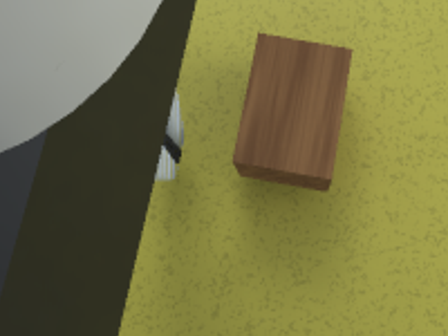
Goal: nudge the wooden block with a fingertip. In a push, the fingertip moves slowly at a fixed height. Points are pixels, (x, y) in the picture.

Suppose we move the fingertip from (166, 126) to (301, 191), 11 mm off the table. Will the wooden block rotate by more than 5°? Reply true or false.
true
